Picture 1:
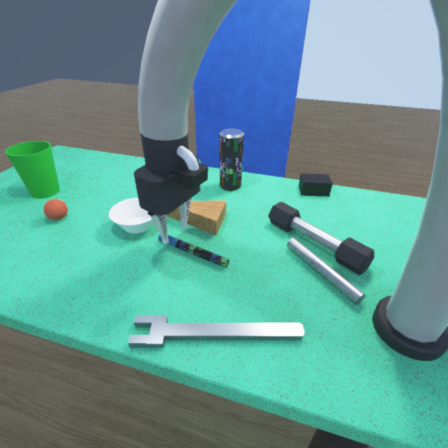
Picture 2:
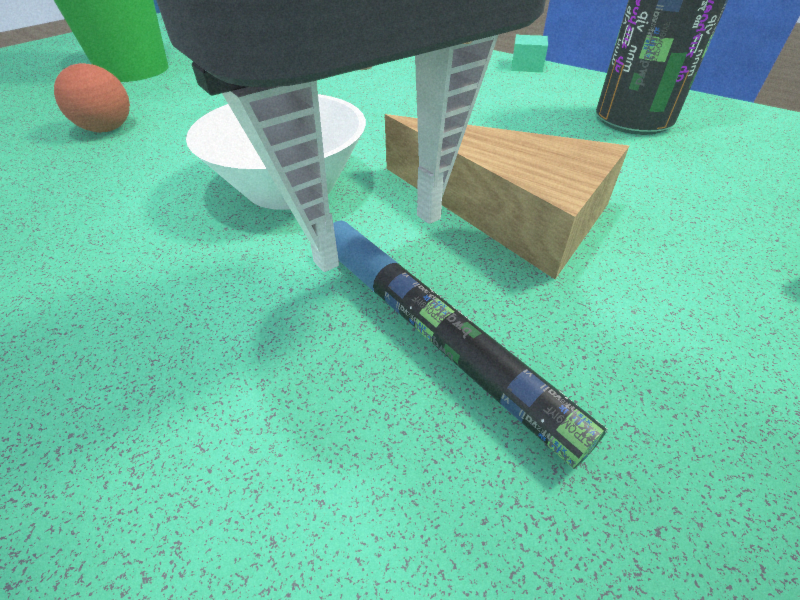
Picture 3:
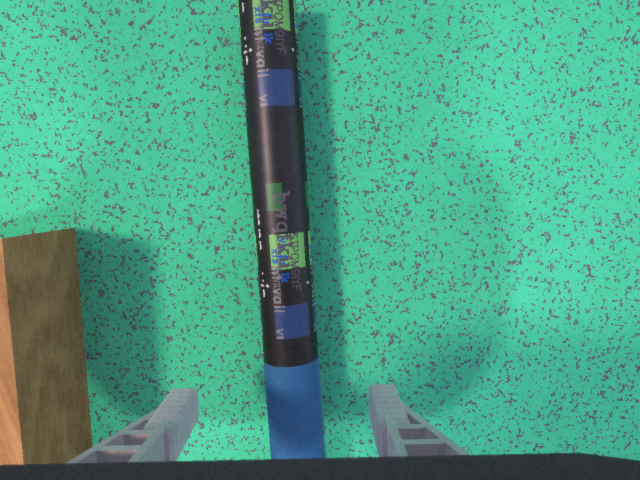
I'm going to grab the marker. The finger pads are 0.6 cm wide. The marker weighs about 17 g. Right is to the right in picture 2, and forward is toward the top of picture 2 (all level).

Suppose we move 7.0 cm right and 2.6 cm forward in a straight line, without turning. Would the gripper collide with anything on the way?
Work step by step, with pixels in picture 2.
Path of the gripper's tip: (380, 239) to (537, 203)
Height above the table: 2.5 cm to 2.5 cm
After 3.6 cm, a finger hits the triangular block at (504, 178).
Answer: Yes.
